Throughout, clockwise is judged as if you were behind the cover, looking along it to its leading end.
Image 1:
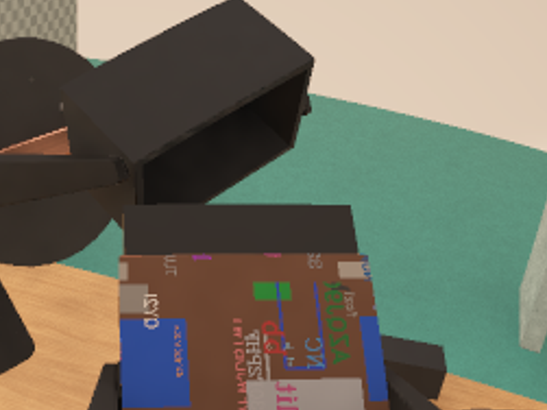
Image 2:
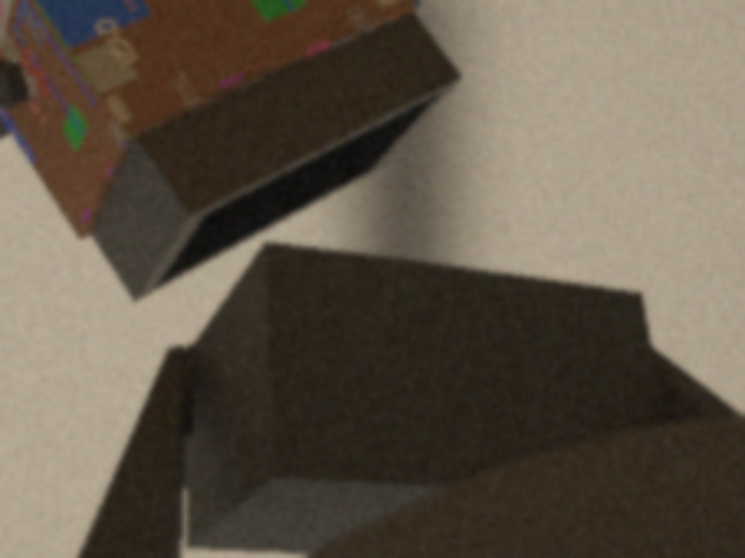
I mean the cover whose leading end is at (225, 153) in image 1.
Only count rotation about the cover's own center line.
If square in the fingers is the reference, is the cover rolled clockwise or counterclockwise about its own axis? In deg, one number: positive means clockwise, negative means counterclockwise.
17
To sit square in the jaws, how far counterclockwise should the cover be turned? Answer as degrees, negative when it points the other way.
17
